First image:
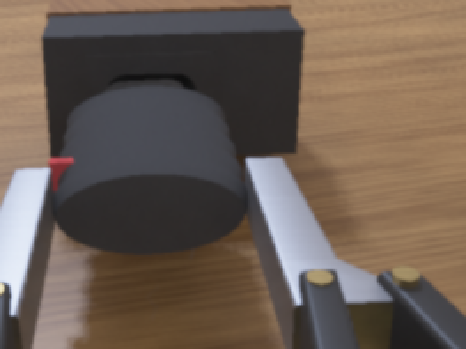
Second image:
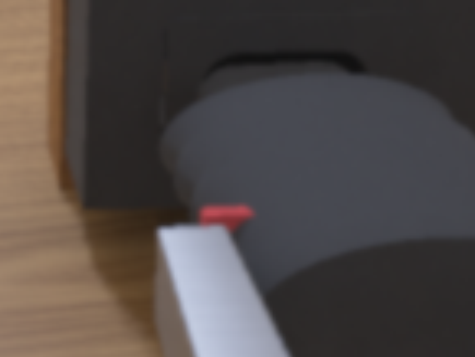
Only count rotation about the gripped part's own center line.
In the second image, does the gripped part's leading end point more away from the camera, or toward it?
away
